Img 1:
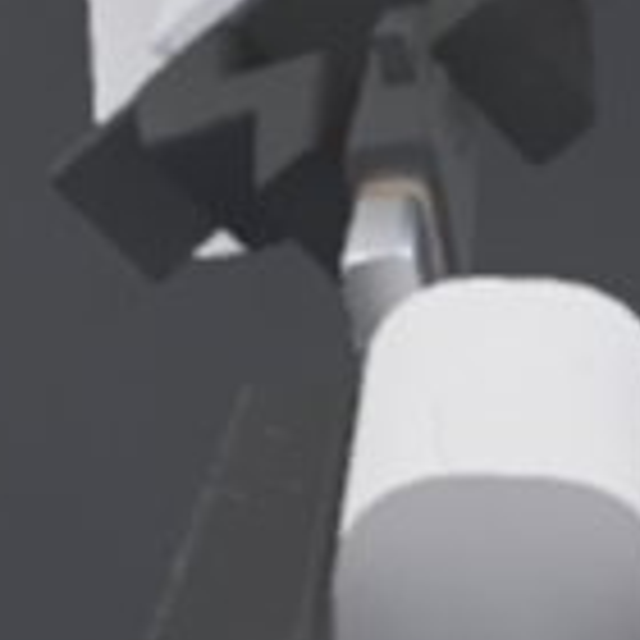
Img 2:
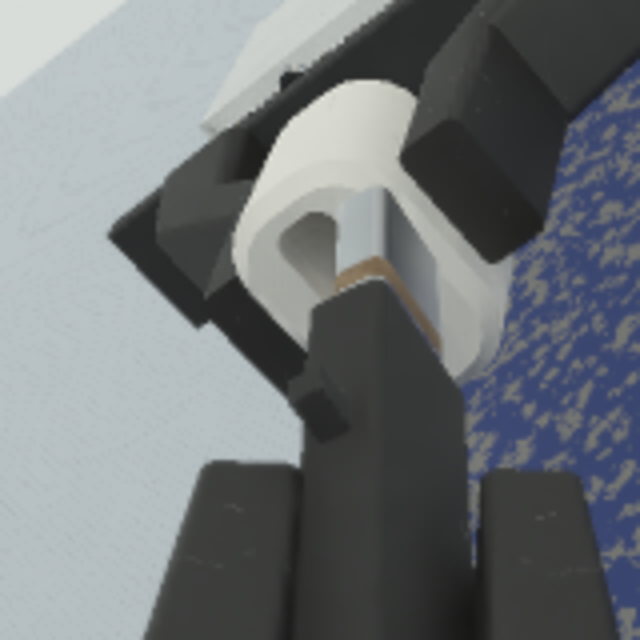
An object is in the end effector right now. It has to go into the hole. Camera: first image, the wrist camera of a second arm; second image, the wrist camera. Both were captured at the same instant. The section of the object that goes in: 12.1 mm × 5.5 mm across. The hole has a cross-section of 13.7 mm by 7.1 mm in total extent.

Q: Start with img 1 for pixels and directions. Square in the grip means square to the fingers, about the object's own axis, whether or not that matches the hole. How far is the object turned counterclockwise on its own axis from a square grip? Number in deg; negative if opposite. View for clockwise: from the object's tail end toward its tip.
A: 31

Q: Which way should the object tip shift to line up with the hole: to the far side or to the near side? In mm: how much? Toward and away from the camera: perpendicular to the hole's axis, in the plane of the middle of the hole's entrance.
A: far side, 0.8 mm

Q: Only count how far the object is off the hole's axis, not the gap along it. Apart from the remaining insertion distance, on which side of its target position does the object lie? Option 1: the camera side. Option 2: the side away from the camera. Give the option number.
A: 1

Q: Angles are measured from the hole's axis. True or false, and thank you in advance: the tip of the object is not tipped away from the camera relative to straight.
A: True

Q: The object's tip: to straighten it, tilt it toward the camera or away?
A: Away, by 10°.

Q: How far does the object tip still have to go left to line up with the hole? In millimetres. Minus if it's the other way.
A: -9.2

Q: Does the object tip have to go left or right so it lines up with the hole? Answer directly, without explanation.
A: right

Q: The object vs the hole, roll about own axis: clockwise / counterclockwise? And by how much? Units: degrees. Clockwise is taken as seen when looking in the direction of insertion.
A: clockwise, 11°
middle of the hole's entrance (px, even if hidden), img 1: (514, 395)
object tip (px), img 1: (391, 329)
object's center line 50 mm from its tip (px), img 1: (422, 132)
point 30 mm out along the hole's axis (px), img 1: (524, 196)
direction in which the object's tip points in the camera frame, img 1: [0.03, 0.35, -0.94]
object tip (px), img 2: (389, 236)
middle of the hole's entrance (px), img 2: (338, 271)
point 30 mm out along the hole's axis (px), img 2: (288, 421)
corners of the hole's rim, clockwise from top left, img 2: (268, 241), (319, 203), (408, 300), (357, 336)
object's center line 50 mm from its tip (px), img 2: (387, 586)
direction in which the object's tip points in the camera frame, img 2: [-0.05, -0.59, 0.81]
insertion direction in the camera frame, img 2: [0.07, -0.49, 0.87]
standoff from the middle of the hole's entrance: 5.9 mm
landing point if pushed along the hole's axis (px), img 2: (397, 211)
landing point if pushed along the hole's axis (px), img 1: (384, 373)

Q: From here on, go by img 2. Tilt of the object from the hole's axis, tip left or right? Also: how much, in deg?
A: left, 9°

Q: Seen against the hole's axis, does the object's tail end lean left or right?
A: right
